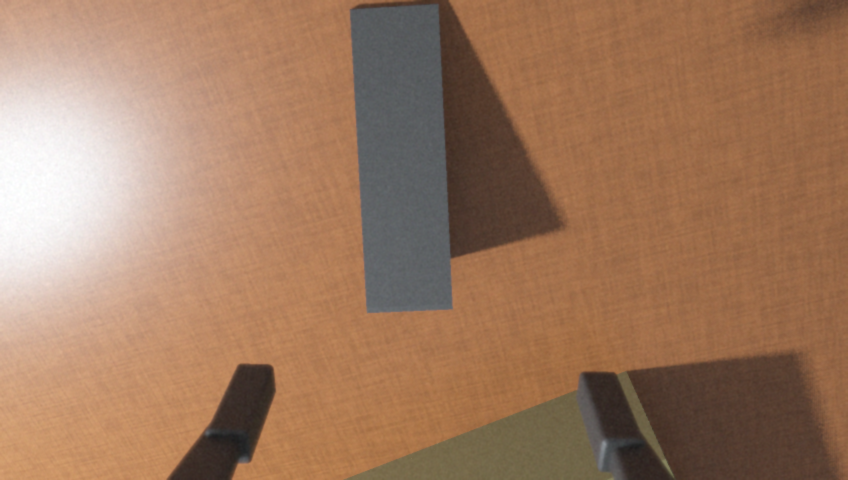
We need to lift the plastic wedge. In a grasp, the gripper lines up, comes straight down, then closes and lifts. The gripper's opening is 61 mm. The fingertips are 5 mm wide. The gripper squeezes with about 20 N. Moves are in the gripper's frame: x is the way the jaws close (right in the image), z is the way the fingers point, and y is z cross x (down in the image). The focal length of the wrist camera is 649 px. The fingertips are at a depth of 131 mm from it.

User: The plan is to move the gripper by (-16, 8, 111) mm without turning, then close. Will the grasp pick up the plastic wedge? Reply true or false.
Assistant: true

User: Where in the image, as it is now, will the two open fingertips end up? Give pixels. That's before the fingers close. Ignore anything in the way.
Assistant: (300, 208) and (468, 211)

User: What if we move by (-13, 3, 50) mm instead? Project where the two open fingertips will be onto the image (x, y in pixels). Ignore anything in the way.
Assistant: (271, 275) and (494, 280)

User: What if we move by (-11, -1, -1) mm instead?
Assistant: (220, 374) and (524, 381)
